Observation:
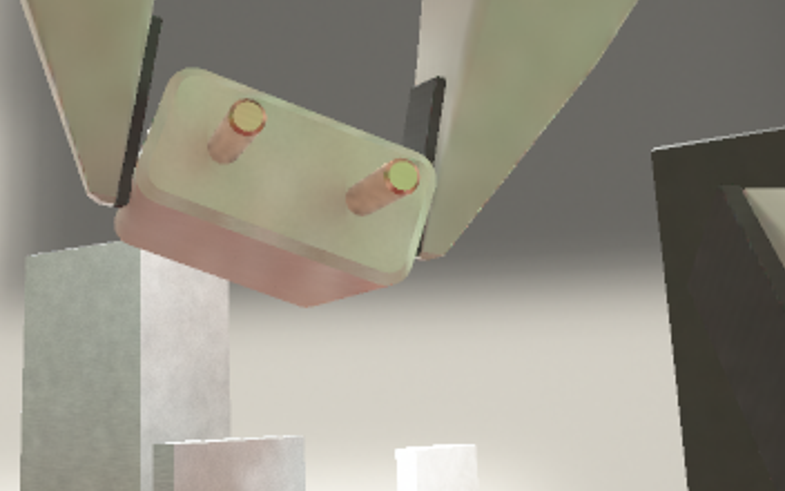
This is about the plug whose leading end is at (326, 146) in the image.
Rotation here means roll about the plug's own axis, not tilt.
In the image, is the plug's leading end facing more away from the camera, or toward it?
Toward
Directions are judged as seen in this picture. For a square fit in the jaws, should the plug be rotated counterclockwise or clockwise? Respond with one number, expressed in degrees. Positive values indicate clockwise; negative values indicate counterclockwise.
-10
